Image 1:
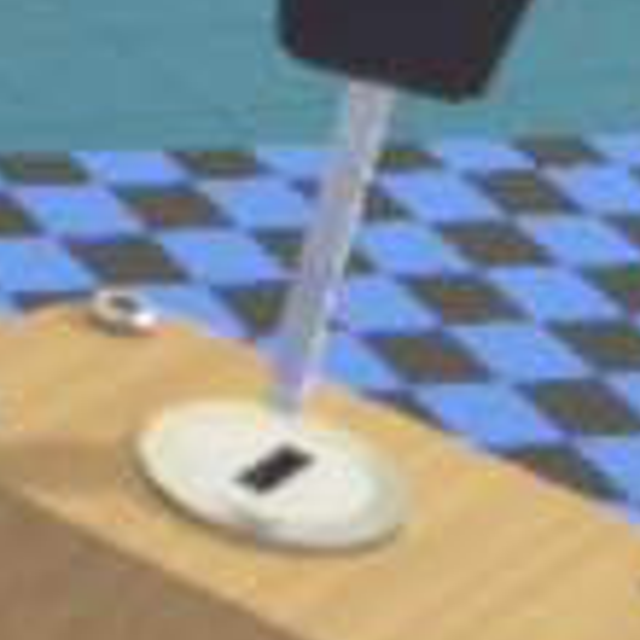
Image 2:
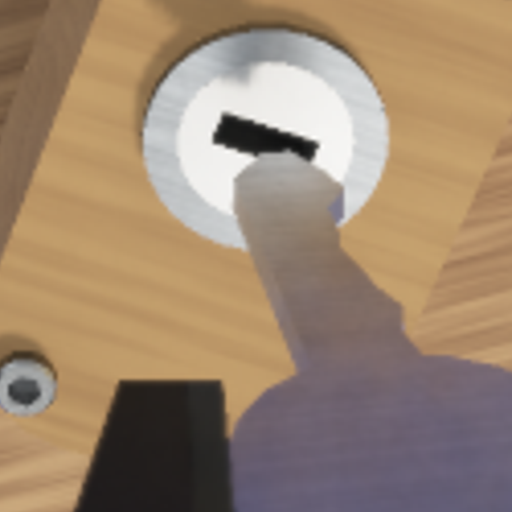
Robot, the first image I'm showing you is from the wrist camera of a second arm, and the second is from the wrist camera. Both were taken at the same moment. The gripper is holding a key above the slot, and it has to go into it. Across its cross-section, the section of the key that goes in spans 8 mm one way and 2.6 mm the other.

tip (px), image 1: (281, 409)
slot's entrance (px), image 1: (274, 469)
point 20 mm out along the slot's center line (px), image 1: (340, 223)
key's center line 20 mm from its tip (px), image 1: (355, 145)
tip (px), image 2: (274, 167)
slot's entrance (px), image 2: (265, 142)
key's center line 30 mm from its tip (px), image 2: (397, 438)
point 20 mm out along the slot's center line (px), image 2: (288, 300)
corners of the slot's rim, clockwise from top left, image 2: (222, 110), (321, 142), (307, 173), (209, 142)
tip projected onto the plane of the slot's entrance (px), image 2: (269, 134)
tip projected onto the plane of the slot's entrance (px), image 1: (266, 465)

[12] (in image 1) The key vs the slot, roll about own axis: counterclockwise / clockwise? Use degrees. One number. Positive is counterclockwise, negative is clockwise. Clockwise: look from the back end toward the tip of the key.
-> 18

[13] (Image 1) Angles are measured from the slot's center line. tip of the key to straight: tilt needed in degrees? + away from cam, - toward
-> +10°
